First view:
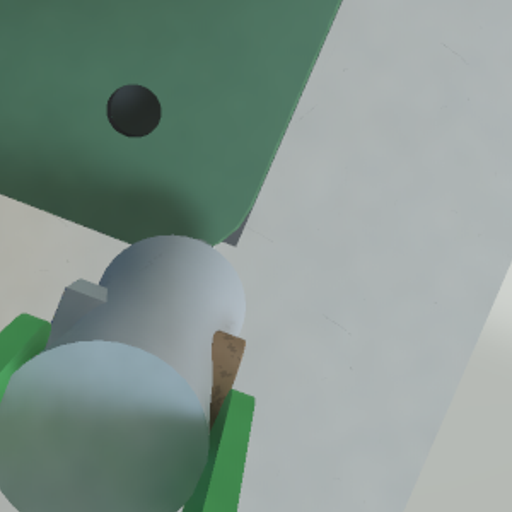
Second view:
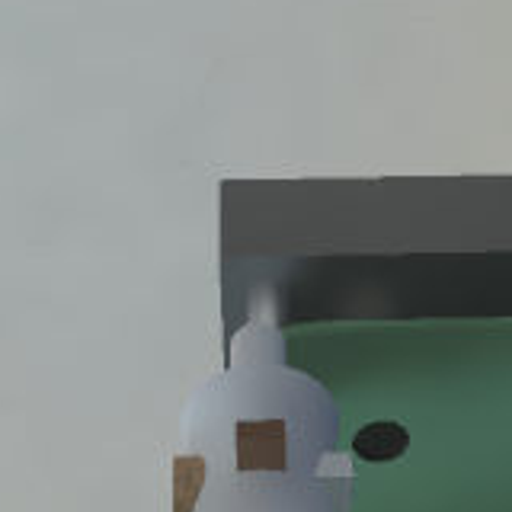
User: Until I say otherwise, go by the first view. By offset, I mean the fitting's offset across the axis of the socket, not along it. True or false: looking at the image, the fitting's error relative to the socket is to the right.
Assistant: True
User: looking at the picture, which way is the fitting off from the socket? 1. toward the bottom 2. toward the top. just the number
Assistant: 1
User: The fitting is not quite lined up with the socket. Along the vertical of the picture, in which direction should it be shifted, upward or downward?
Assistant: Upward
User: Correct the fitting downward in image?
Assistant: No
